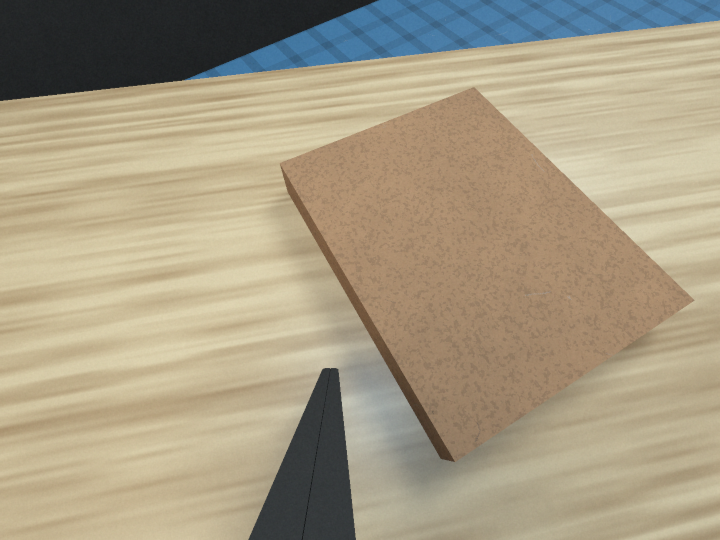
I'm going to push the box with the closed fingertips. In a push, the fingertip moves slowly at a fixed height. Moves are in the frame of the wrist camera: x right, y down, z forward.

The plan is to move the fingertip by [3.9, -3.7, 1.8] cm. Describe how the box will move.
It slides along with almost no turn.

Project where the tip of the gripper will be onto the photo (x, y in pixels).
[424, 275]

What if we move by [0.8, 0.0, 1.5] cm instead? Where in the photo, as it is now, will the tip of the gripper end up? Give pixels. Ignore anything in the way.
[353, 361]

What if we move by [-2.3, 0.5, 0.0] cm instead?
[271, 384]

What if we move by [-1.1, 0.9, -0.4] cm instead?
[301, 400]
